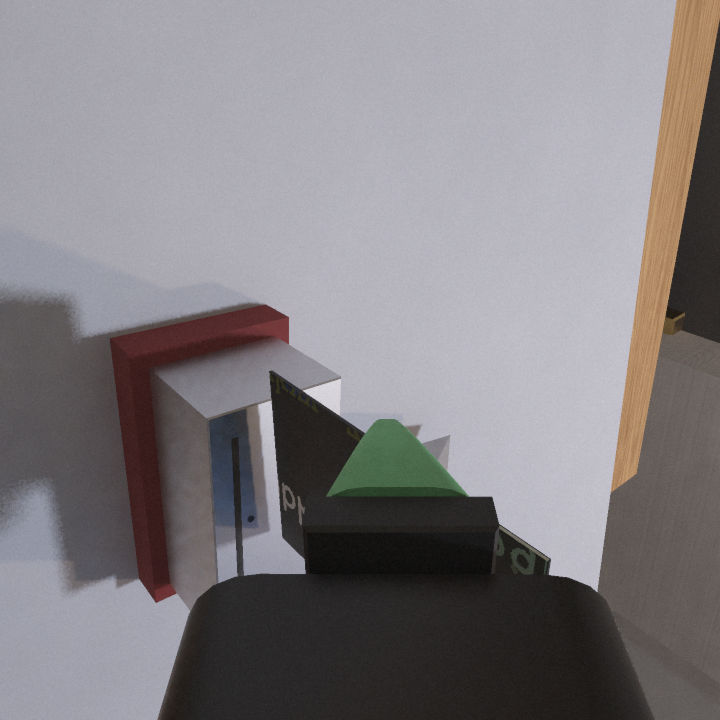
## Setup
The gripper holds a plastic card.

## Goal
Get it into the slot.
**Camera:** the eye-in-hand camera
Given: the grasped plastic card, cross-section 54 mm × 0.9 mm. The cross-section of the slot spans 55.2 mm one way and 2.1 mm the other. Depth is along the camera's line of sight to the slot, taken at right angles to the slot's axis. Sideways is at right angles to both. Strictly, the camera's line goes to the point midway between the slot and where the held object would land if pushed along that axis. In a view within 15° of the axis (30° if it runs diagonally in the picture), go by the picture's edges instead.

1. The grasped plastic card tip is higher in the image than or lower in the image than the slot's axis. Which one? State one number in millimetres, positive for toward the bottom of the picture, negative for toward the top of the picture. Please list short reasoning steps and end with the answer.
Tip at (277, 459), slot at (238, 523)
Gap along the axis ≈ 4.1 mm
Pushed straight in, it lands at (269, 452)
Its miss has a component of 73.0 px toward the top of the picture
Scale that way ≈ 3.74 px/mm
Offset = 73.0 / 3.74 = 19.5 mm
Answer: -19.5
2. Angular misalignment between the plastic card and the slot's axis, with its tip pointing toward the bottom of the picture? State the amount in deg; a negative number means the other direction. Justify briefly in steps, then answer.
Tip at (277, 459)
10 mm back along its center line: (298, 476)
If it were straight, that would be at (298, 476)
The difference has a component of 0.0 px toward the top of the picture
At about 3.93 px/mm, that's 0.0 / 3.93 = 0.0 mm
Its tail end leans asin(0.0 / 10) = 0° that way
Answer: 0
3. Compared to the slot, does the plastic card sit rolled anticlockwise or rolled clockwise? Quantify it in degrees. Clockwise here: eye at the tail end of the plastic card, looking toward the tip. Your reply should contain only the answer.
4° anticlockwise
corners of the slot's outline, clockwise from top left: (231, 439), (238, 437), (244, 597), (238, 600)
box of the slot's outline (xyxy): [231, 437, 244, 600]
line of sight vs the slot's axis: 46°
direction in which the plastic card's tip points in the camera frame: [-0.62, -0.35, 0.70]
